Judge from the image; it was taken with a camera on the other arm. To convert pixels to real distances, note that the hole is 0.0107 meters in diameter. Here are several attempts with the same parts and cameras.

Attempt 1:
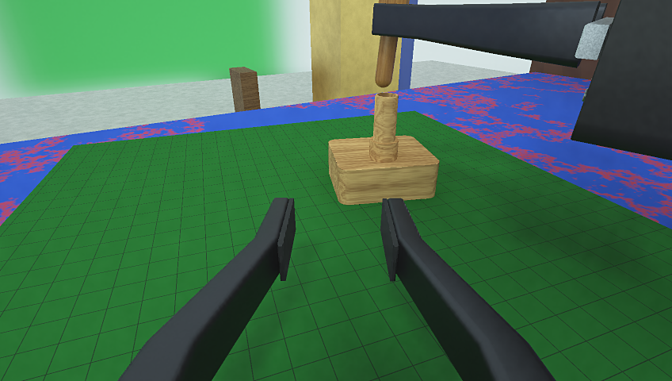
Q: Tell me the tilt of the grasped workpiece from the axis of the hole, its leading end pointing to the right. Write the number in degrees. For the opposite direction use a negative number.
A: -5
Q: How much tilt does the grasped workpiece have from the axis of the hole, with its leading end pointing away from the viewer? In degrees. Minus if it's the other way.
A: -4
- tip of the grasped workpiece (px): [382, 87]
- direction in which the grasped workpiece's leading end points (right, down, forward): [-0.09, 0.91, 0.41]

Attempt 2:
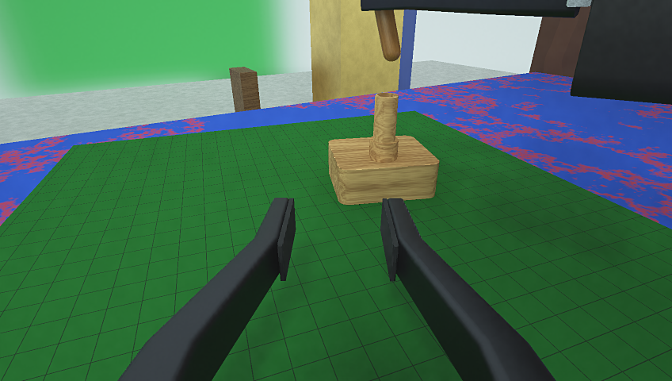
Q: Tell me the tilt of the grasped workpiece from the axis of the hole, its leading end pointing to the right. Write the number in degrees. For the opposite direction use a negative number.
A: 15
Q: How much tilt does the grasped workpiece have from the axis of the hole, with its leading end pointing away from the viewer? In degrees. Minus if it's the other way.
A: -8
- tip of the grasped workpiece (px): [393, 61]
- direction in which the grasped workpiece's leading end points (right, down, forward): [0.24, 0.93, 0.29]

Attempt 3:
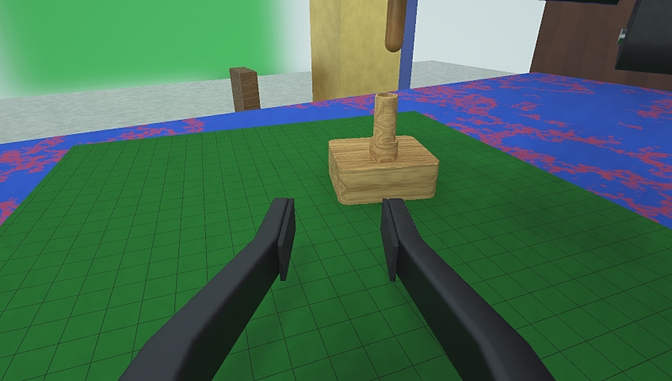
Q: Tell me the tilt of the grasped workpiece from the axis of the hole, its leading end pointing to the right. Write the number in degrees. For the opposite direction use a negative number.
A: -1
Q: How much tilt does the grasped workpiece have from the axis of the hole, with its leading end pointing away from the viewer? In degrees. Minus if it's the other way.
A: -2
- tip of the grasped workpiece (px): [393, 52]
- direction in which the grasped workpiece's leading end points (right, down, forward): [-0.02, 0.90, 0.43]

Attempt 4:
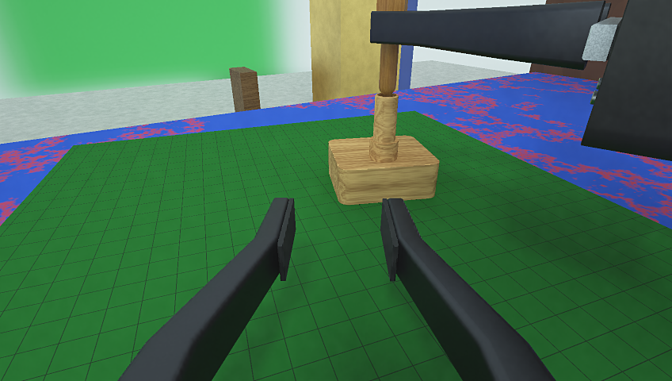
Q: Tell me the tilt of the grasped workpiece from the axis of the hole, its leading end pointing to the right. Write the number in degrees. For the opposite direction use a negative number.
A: 0
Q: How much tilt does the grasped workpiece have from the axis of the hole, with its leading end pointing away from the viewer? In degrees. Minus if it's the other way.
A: 0
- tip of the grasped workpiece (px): [386, 94]
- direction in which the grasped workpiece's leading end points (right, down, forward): [0.00, 0.89, 0.45]

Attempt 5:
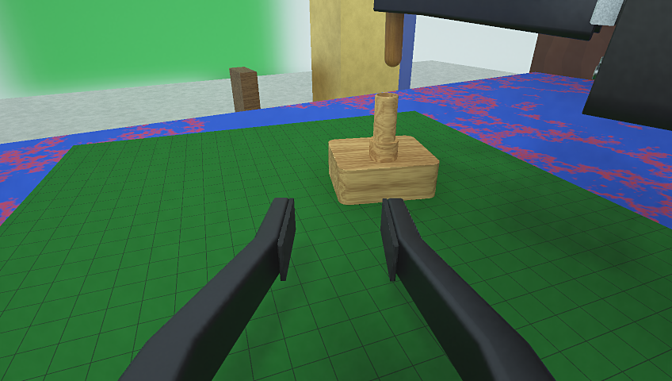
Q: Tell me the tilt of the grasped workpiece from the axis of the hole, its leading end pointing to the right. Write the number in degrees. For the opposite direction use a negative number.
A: 1
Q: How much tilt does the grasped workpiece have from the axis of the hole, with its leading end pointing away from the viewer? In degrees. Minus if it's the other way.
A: 2
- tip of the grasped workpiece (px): [392, 66]
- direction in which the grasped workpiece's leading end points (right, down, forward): [0.03, 0.87, 0.49]
